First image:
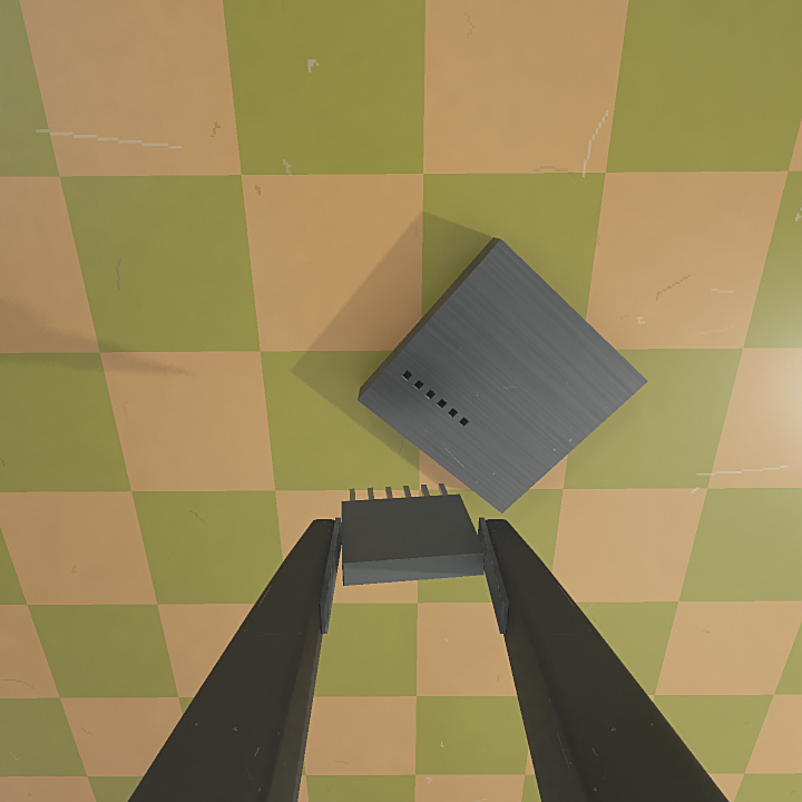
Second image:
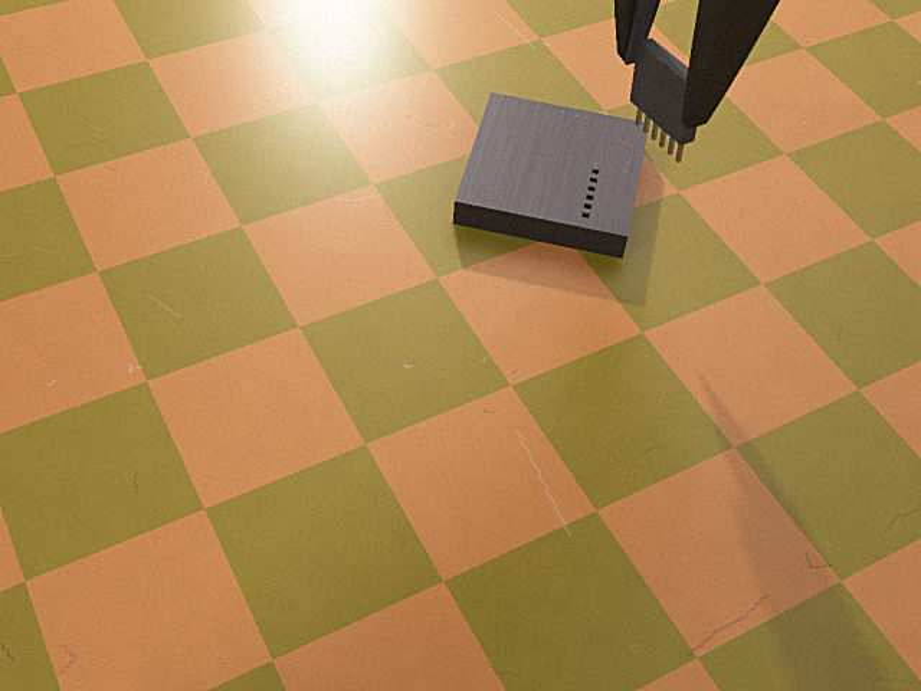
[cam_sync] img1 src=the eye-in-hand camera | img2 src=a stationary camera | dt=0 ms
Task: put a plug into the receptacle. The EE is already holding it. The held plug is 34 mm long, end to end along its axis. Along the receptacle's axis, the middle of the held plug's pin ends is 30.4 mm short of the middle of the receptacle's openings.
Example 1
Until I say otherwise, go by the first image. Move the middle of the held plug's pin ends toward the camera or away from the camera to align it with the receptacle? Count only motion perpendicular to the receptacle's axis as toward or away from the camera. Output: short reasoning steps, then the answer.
The first image: leading end at (397, 488), receptacle at (436, 399)
The second image: leading end at (657, 142), receptacle at (590, 192)
Let g be the gap along the axis, d the offset away from the first image's camera, and s the offset to the right in the first image
s ≈ -14.7 mm
In the first image it looks 22.3 mm out along the axis: 0.37 g + 0.92 d + 0.12 s = 22.3
In the second image it looks 22.4 mm out along the axis: 0.74 g + 0.49 d + 0.47 s = 22.4
Solving: g = 30.4 mm, d = 13.9 mm
Final answer: toward

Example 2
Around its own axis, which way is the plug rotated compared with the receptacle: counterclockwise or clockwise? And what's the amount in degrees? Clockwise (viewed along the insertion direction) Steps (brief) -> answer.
Across its leading end, its midline runs from (349, 491) to (443, 485)
Matched to the receptacle, that would run from (360, 462) to (431, 512)
So it's rolled about 41° counterclockwise
Final answer: counterclockwise, 41°

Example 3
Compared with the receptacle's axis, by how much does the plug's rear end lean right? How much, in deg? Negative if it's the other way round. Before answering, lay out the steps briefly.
Leading end at (397, 488)
30 mm back along its center line: (412, 558)
If it were straight, that would be at (397, 558)
The difference has a component of 14.4 px right
At about 4.42 px/mm, that's 14.4 / 4.42 = 3.3 mm
Its rear end leans asin(3.3 / 30) = 6° that way, so its leading end points left
Final answer: 6

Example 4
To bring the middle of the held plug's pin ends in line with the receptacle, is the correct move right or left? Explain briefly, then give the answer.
Leading end at (397, 488), receptacle at (436, 399)
Gap along the axis ≈ 30.4 mm
Pushed straight in, it lands at (396, 441)
Its miss has a component of 43.6 px left
Scale that way ≈ 2.97 px/mm
Offset = 43.6 / 2.97 = 14.7 mm
Final answer: right
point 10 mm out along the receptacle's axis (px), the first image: (438, 410)
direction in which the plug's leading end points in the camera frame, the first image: [-0.11, -0.35, 0.93]
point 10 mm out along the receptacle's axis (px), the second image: (594, 173)
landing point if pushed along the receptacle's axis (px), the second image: (642, 202)
